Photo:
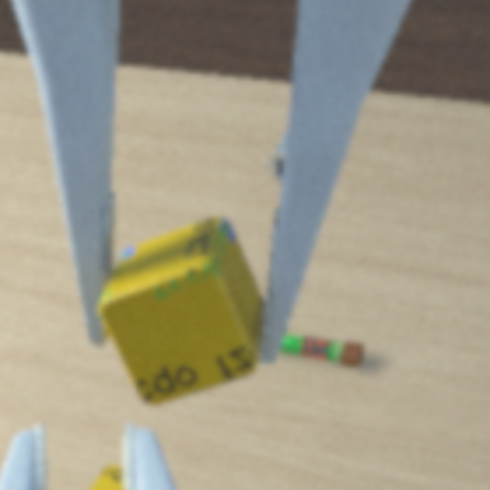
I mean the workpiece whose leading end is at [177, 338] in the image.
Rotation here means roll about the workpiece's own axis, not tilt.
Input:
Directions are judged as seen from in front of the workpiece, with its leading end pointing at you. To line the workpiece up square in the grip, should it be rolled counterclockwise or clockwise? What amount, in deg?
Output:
Clockwise, 27°

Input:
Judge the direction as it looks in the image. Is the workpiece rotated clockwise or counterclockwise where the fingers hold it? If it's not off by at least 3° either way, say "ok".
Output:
Counterclockwise

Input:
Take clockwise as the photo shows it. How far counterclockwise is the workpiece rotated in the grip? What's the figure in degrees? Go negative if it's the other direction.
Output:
27

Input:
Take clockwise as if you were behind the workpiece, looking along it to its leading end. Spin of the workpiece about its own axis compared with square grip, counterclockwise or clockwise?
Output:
Clockwise
